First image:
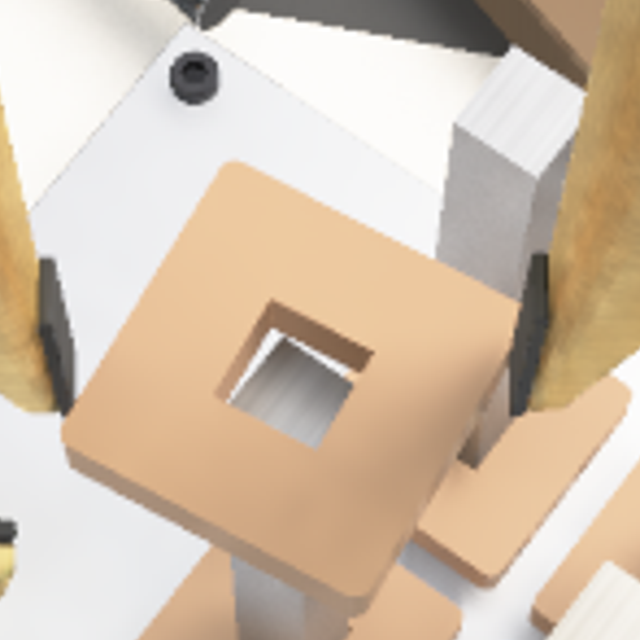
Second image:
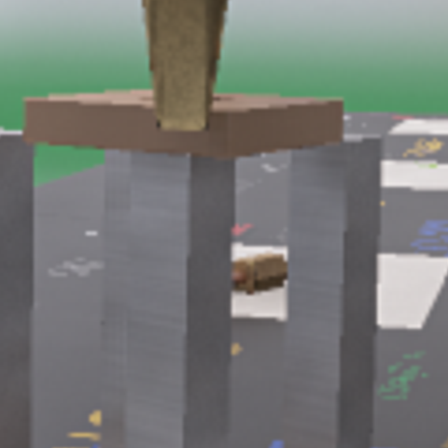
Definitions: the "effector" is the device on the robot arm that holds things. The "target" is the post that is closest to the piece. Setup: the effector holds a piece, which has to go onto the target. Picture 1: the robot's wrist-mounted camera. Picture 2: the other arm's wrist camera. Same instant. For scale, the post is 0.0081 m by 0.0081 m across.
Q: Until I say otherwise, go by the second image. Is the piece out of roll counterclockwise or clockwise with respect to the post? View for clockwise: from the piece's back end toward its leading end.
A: counterclockwise

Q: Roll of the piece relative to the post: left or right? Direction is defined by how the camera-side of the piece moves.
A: right

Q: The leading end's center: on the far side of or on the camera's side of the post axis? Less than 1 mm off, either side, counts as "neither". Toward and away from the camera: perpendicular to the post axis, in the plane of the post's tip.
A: neither

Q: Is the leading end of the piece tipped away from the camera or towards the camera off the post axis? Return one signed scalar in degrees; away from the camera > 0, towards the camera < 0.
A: 0

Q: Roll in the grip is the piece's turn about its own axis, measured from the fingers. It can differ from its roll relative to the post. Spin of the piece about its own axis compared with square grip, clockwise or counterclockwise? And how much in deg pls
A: clockwise, 29 degrees
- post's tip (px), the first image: x=293, y=404
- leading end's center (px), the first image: x=293, y=401
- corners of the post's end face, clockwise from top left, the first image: x=282, y=334, x=368, y=393, x=304, y=475, x=218, y=415
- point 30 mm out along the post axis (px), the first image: x=293, y=193
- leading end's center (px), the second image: x=185, y=142
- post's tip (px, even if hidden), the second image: x=183, y=150
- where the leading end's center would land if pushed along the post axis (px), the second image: x=185, y=150
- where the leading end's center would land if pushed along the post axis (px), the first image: x=293, y=407
